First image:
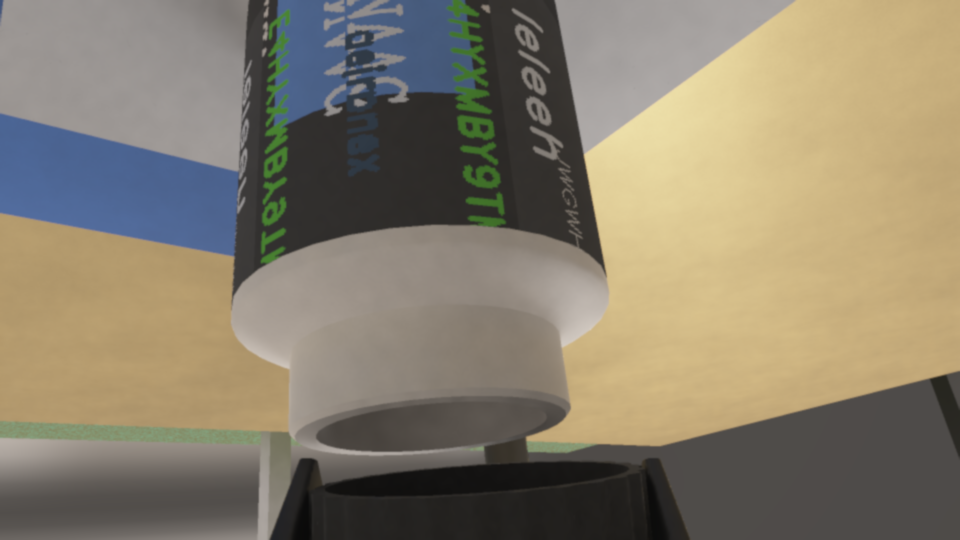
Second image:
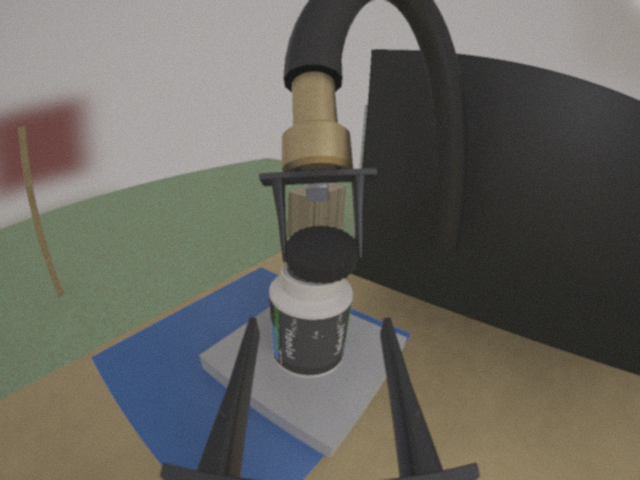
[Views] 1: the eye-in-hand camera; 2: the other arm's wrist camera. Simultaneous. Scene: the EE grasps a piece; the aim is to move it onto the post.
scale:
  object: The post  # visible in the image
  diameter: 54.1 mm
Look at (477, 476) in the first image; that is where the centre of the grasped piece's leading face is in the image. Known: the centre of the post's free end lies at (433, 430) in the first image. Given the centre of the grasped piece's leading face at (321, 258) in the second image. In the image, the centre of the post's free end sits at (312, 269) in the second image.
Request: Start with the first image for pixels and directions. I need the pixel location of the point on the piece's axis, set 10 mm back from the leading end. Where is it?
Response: (481, 532)
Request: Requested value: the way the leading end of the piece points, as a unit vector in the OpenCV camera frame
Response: [-0.07, -0.98, 0.20]
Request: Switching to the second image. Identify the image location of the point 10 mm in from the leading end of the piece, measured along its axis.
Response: (322, 249)
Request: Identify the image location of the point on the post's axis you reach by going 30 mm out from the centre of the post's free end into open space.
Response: (313, 237)
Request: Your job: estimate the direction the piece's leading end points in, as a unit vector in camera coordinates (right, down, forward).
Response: [-0.03, 0.80, 0.60]
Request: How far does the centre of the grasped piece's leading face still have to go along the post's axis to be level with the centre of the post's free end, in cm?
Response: 0.97 cm
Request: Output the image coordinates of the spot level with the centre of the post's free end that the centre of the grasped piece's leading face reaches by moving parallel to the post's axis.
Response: (321, 268)
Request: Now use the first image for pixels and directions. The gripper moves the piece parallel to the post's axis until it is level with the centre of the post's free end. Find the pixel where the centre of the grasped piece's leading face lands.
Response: (472, 424)
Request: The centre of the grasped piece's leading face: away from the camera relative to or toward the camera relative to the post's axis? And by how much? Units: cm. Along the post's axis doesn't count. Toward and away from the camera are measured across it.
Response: Toward, 0.22 cm
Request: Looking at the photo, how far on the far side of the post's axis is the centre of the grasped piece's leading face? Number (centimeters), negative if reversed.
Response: -0.22
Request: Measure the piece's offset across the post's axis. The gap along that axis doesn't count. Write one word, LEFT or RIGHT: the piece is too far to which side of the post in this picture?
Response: RIGHT
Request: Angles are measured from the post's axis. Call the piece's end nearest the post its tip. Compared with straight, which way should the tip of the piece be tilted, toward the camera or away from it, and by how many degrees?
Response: Away from the camera, 12°
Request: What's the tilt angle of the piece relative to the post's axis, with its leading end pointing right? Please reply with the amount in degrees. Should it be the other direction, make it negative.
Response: 1
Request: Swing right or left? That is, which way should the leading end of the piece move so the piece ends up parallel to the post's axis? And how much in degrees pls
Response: Left, 1°
